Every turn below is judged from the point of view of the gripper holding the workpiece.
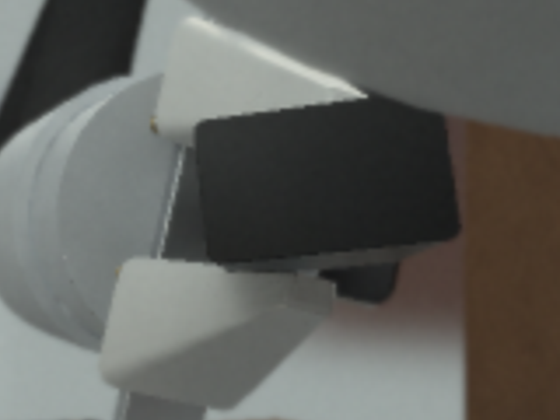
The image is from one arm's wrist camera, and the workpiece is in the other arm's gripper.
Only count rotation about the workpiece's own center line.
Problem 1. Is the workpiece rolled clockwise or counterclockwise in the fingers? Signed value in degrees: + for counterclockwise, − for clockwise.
-18
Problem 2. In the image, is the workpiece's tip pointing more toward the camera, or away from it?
Toward
